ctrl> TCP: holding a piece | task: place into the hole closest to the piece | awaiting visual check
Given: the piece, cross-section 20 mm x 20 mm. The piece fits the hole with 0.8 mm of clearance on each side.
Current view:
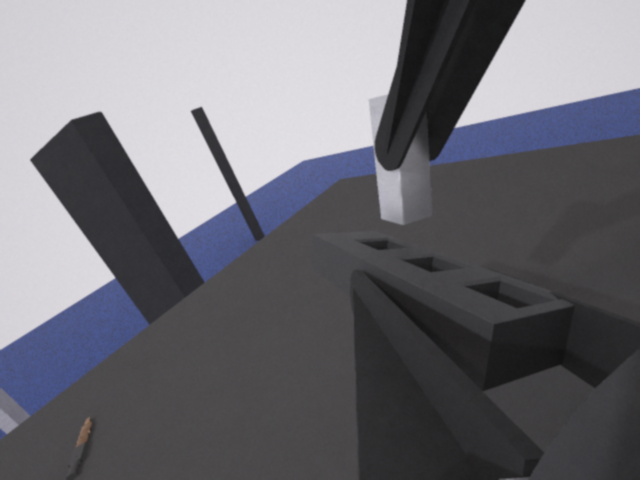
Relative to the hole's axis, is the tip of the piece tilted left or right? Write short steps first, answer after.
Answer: Tip at x=406, y=216
20 mm back along its center line: x=403, y=180
If it were straight, that would be at x=410, y=179
The difference has a component of 6.8 px left
At about 1.97 px/mm, that's 6.8 / 1.97 = 3.5 mm
Its tail end leans asin(3.5 / 20) = 10° that way, so its tip points right
So: right
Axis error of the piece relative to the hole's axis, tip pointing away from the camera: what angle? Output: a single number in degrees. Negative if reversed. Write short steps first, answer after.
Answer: If it were straight, the piece would be seen about 82° from end-on
It's seen about 74° from end-on
Its tail end leans 82 - 74 = 8° closer to the camera, so its tip points farther from the camera
So: +8
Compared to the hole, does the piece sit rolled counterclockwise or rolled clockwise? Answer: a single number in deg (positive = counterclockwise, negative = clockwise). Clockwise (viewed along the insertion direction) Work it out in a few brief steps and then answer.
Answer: Across its tip, its midline runs from x=391, y=221 to x=420, y=212
Matched to the hole, that would run from x=391, y=221 to x=420, y=212
So it's rolled about 0°
So: 0
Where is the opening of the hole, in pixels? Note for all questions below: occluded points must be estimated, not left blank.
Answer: x=383, y=243
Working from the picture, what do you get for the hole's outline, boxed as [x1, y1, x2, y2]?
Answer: [356, 238, 412, 249]
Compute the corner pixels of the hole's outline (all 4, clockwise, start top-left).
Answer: x=356, y=240, x=388, y=238, x=412, y=246, x=378, y=249
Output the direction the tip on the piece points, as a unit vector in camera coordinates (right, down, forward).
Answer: [0.16, 0.94, 0.31]
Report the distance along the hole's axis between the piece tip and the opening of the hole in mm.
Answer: 14.7 mm
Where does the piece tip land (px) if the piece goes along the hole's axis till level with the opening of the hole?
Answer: x=403, y=243
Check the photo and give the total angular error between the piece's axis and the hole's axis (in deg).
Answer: 13°
